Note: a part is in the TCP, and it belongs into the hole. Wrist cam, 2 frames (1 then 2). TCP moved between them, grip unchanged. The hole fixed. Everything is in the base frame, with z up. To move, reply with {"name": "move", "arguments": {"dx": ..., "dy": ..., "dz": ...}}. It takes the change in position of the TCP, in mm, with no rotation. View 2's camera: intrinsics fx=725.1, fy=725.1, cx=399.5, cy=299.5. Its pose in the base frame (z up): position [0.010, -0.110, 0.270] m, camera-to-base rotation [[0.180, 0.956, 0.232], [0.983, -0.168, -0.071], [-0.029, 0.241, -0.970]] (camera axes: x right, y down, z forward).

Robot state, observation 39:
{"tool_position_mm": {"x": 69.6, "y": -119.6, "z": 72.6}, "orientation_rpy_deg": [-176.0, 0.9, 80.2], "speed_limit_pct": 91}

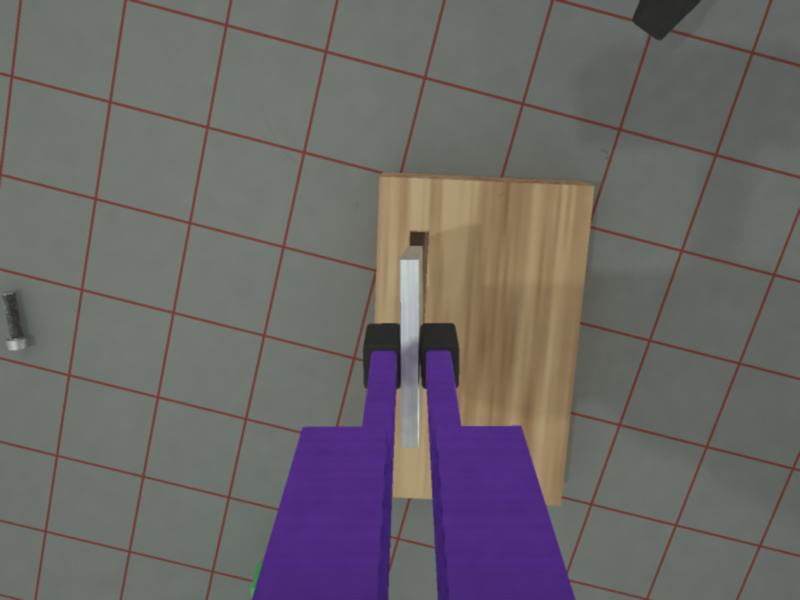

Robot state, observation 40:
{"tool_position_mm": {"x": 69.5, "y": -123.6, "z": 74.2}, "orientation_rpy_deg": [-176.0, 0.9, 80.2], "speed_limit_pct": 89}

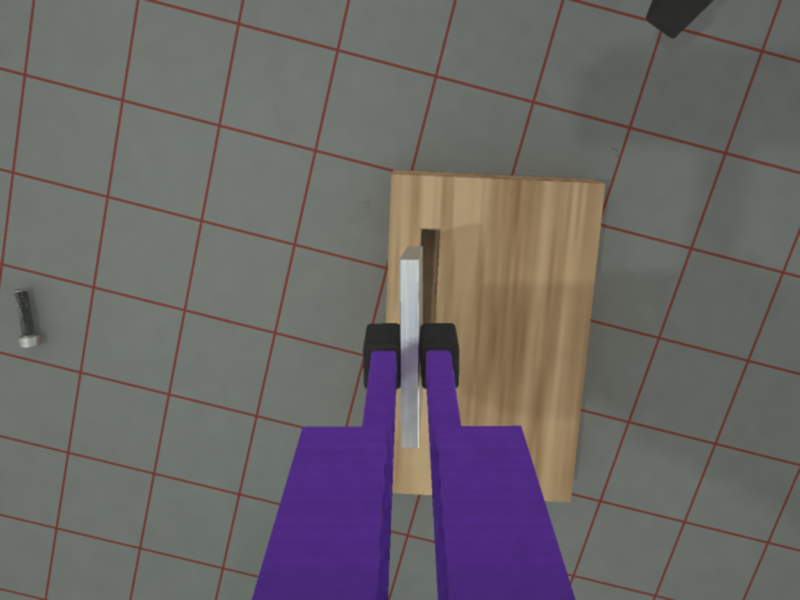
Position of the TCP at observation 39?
{"x": 69.6, "y": -119.6, "z": 72.6}
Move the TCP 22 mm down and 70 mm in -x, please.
{"name": "move", "arguments": {"dx": -70.0, "dy": 0.0, "dz": -22.0}}
